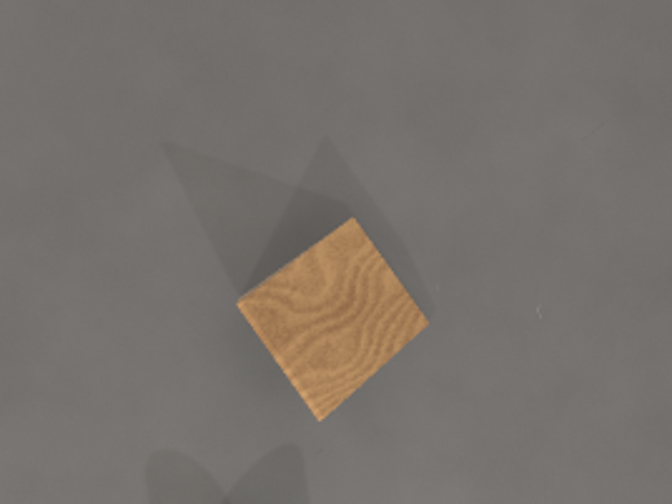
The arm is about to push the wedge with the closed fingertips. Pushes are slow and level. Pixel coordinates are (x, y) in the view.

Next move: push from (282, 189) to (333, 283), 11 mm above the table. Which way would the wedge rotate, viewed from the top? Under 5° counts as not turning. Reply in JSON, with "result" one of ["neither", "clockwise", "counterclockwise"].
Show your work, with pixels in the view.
In the view, it goes mostly down.
The center of mass is at (319, 324).
The push's line passes right of the center of mass.
Pushing down, right of the center of mass, turns it clockwise.
Answer: {"result": "clockwise"}
